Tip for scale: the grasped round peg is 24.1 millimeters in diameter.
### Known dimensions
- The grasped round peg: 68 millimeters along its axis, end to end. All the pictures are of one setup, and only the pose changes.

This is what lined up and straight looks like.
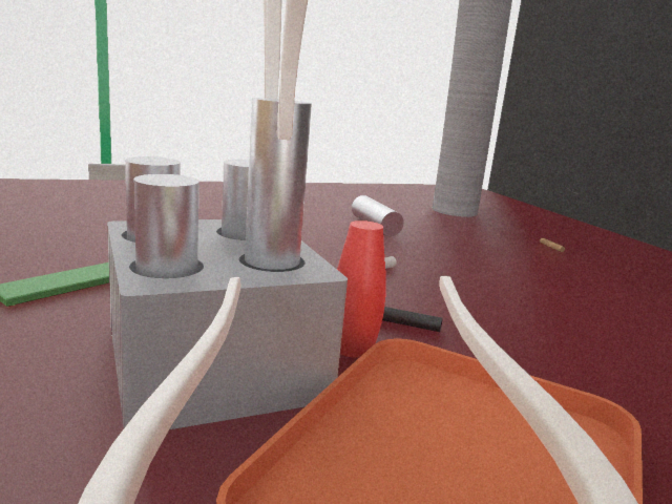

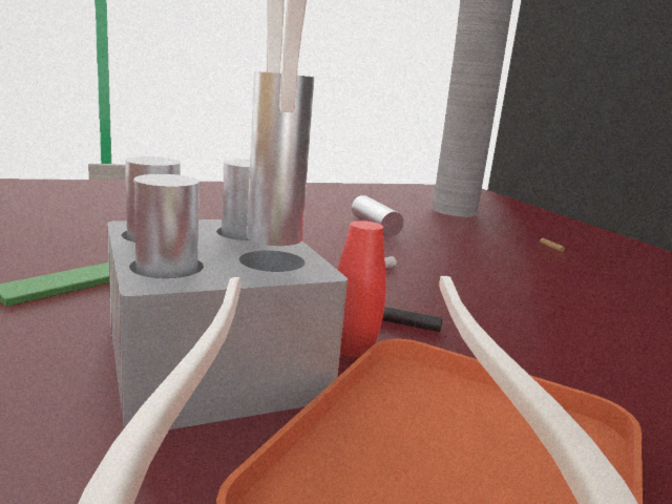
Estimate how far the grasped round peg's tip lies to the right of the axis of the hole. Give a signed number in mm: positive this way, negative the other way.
+0.4

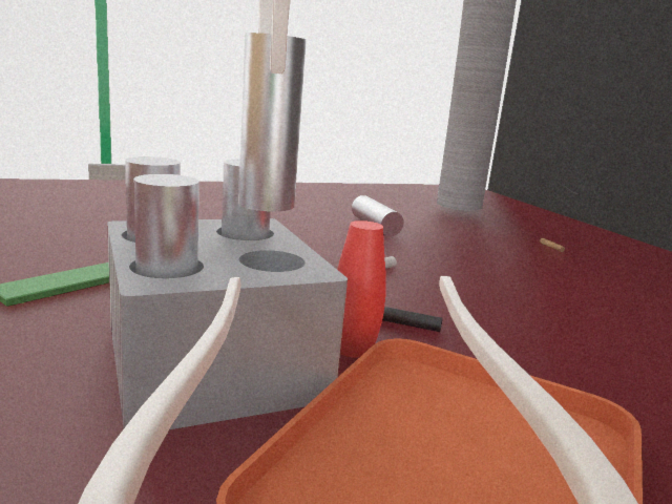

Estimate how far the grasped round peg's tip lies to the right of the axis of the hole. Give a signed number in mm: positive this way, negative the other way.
-3.9

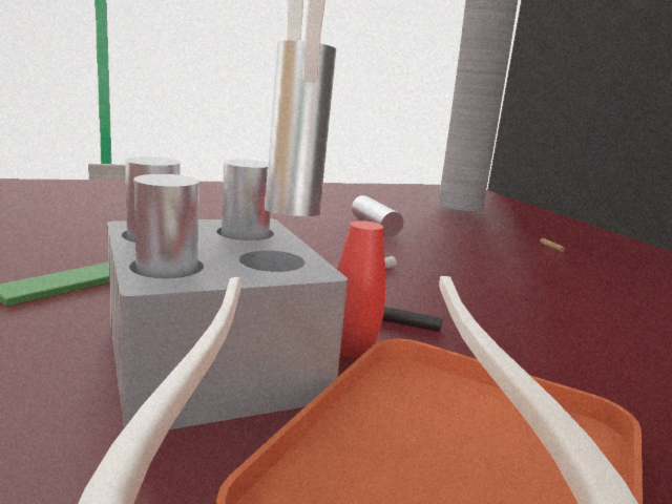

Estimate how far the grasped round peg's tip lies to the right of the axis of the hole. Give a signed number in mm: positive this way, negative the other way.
+7.3

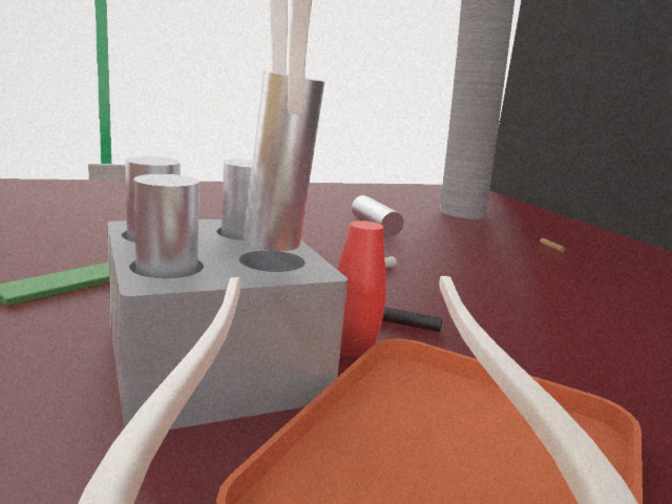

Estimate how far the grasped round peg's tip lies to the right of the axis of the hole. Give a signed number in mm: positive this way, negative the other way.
-0.7

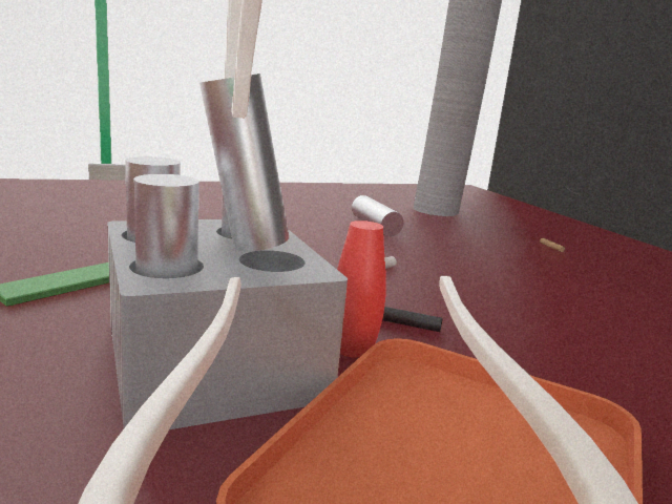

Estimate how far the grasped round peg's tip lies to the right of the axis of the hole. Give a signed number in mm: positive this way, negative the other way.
-5.0

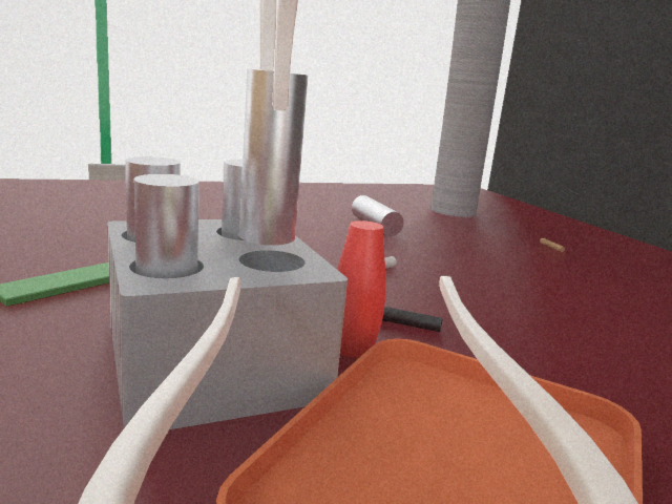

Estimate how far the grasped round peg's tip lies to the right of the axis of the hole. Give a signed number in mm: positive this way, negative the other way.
-2.9

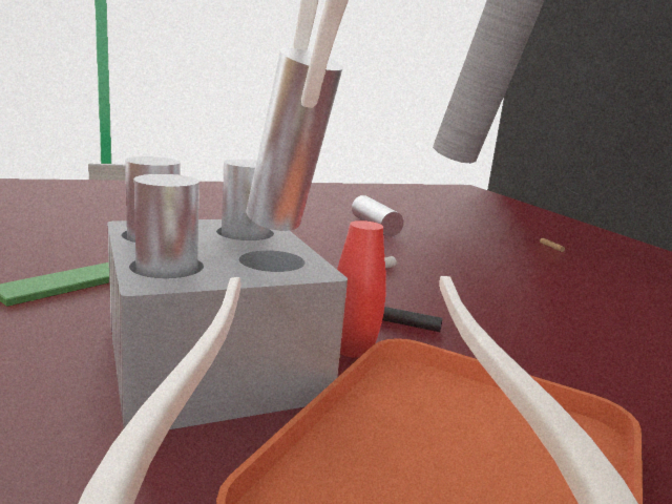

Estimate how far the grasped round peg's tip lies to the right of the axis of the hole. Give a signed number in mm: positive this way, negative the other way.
-0.5
